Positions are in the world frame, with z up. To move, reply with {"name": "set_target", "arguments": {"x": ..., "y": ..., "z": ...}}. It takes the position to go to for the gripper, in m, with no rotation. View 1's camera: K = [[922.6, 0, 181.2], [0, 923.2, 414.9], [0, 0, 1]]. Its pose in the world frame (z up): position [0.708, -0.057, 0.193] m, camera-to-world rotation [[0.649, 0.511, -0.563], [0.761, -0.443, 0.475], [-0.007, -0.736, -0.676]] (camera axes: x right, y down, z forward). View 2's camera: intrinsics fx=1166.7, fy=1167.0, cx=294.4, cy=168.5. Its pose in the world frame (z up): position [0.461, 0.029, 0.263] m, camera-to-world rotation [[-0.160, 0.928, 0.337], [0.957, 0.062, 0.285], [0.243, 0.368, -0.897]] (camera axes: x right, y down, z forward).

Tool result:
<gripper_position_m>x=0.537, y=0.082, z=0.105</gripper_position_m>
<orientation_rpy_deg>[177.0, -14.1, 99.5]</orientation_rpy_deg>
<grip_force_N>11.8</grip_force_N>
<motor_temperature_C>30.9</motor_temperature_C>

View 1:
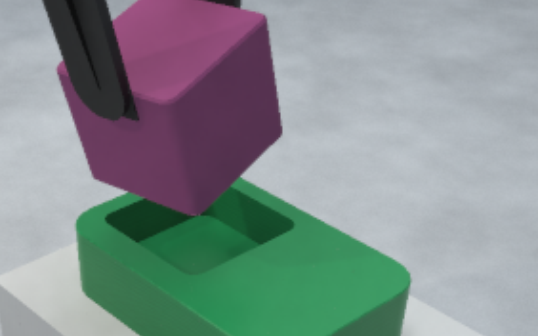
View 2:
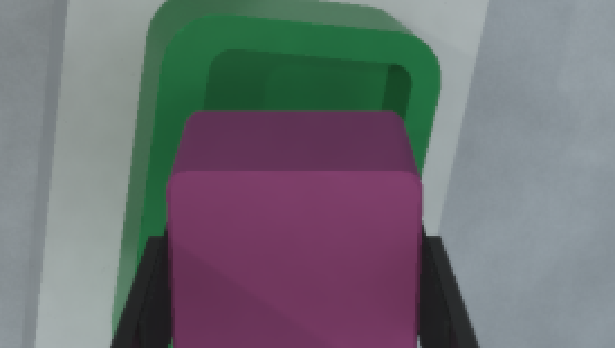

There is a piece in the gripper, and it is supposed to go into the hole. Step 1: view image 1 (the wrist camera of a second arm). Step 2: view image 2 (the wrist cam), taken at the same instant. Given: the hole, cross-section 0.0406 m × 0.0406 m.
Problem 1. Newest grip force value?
11.8 N

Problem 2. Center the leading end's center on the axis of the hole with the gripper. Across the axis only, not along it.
{"name": "set_target", "arguments": {"x": 0.535, "y": 0.088, "z": 0.105}}
